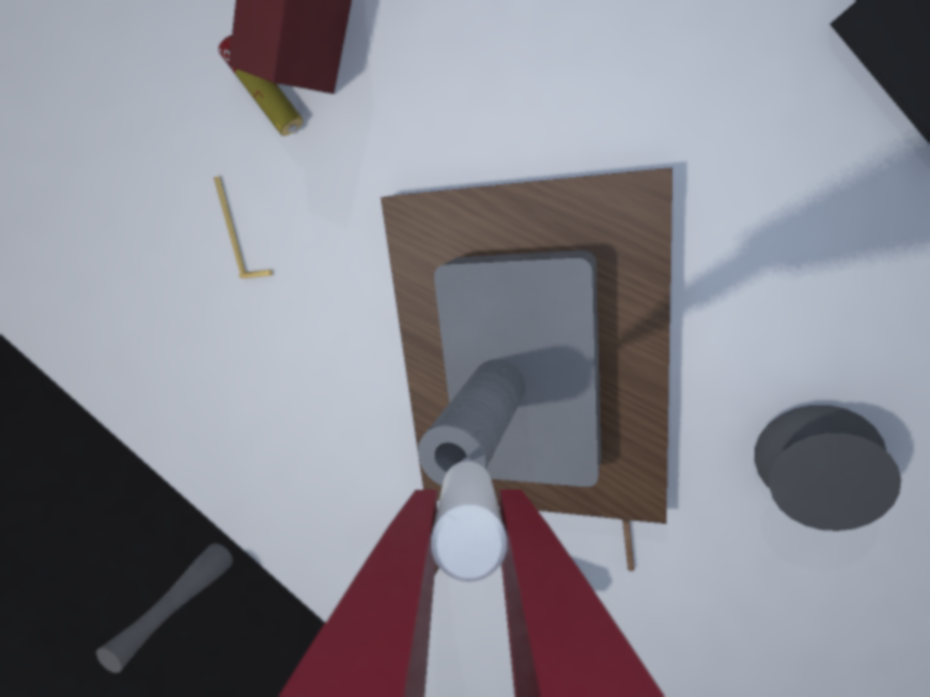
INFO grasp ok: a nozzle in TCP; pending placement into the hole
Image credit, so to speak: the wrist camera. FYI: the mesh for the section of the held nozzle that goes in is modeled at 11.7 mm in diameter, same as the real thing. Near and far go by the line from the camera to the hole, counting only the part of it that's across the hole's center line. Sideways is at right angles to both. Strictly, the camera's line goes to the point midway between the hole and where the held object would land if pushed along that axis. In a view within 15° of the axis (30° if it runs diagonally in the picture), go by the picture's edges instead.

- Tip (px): (466, 460)
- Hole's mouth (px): (451, 458)
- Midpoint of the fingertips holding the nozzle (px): (468, 514)
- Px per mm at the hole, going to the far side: 2.3
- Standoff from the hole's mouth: 2 mm
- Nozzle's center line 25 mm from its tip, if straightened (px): (442, 502)
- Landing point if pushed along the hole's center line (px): (468, 457)
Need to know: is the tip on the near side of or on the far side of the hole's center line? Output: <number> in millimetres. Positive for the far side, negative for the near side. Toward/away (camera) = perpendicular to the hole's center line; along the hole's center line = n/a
-5
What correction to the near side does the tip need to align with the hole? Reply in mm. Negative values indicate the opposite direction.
-5
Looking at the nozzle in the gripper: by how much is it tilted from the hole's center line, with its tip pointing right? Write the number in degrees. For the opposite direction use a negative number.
-4
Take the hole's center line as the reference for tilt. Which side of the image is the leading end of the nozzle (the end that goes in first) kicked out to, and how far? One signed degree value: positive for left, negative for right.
4°
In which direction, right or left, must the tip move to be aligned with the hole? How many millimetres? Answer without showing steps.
Left, 5 mm
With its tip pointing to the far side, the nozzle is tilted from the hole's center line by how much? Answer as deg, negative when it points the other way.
29
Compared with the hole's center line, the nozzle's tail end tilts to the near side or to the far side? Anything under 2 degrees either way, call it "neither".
Near side
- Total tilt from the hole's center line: 29 degrees
